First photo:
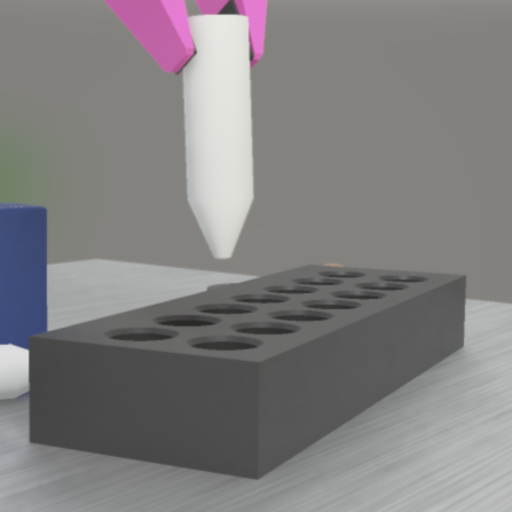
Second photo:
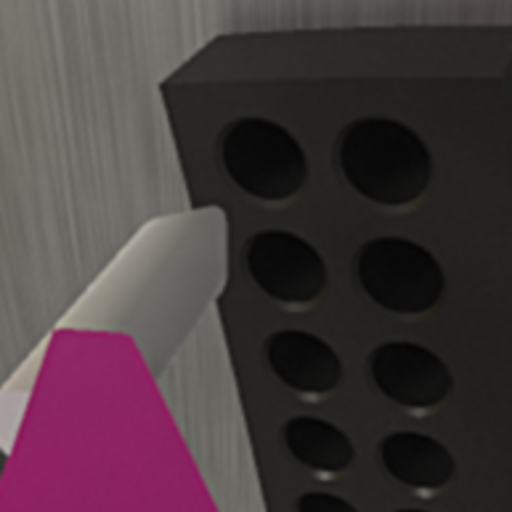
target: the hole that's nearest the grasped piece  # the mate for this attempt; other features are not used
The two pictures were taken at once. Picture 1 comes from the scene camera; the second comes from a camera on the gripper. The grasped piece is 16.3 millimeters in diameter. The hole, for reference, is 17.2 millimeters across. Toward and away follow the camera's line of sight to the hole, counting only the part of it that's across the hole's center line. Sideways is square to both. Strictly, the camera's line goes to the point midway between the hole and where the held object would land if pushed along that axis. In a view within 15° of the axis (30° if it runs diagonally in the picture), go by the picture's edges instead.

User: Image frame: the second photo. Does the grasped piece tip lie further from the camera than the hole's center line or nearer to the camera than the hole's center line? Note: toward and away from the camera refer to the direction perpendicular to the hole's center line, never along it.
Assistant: nearer
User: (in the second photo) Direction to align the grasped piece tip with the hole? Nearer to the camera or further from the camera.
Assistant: further
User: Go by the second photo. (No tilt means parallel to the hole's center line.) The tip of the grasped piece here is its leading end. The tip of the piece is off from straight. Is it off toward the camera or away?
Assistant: away
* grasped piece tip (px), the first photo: (222, 257)
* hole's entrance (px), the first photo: (224, 342)
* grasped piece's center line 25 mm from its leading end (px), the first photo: (219, 156)
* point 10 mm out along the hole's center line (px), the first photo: (224, 303)
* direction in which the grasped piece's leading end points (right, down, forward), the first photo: [0.03, 0.99, 0.10]
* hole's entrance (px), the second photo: (261, 163)
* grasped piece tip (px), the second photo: (215, 216)
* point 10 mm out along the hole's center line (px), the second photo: (240, 188)
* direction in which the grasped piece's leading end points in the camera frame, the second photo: [0.47, -0.62, 0.63]
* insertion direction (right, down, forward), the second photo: [0.50, -0.63, 0.60]
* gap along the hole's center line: 21.6 mm
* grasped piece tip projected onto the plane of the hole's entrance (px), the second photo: (262, 160)
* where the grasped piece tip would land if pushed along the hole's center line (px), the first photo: (221, 343)
